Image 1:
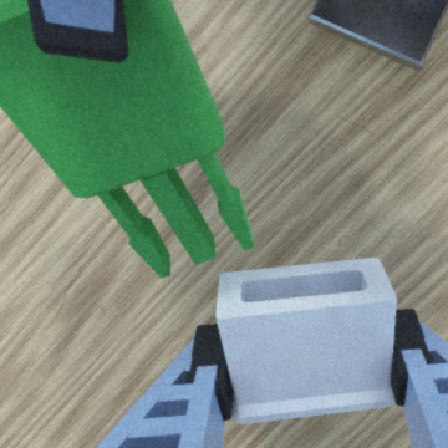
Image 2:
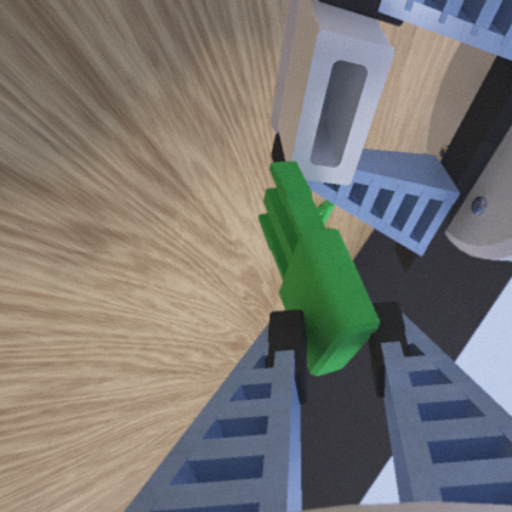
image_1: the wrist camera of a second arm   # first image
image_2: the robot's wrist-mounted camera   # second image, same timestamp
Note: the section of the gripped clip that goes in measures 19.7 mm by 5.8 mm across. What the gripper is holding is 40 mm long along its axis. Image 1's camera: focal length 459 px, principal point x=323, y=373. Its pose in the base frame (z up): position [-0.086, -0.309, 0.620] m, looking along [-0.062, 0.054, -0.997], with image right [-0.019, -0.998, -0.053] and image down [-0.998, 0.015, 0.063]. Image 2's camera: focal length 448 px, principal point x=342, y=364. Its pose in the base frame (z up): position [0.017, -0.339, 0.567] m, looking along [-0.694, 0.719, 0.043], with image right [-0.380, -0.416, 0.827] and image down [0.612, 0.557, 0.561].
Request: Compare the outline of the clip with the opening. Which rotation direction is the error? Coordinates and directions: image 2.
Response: Counterclockwise
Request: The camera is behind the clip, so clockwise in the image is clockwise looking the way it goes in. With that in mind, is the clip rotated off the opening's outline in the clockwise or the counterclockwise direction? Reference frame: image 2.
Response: It's rotated off in the counterclockwise direction.
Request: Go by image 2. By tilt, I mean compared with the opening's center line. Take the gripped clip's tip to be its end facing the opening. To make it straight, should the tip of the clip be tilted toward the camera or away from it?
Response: The tip should be tilted 19° away from the camera.
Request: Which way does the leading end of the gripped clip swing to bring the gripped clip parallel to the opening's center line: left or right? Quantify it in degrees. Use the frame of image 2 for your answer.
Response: 8° right
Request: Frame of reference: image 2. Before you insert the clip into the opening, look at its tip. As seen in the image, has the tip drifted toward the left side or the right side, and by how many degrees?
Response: The left side, 8 degrees
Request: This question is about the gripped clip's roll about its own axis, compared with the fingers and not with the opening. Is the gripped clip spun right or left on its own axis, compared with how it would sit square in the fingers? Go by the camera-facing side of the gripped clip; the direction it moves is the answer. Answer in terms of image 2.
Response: right
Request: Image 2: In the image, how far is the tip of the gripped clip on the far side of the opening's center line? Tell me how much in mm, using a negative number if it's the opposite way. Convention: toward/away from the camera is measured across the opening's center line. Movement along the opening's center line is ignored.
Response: 10.2
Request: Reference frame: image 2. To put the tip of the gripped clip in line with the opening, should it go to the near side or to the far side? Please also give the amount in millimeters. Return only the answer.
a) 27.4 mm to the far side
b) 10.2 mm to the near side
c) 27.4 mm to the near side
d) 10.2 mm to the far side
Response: b
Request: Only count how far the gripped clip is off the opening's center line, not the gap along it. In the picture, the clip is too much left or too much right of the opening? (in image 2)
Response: Too much left
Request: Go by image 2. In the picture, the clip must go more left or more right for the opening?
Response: More right
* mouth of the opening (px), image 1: x=303, y=285
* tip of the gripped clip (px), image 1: x=206, y=252
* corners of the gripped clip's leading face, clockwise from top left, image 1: x=160, y=257, x=250, y=226, x=254, y=247, x=160, y=278
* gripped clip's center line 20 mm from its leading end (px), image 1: x=143, y=150
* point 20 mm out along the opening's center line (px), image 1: x=292, y=160
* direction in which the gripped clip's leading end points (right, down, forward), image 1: [0.23, 0.51, 0.83]
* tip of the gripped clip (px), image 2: x=276, y=192
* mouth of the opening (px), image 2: x=336, y=119
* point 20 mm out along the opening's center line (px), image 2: x=358, y=179
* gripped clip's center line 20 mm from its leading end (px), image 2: x=308, y=269
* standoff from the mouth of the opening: 2.9 mm
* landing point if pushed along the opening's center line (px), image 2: x=274, y=183
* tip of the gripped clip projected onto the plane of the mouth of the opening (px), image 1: x=209, y=267
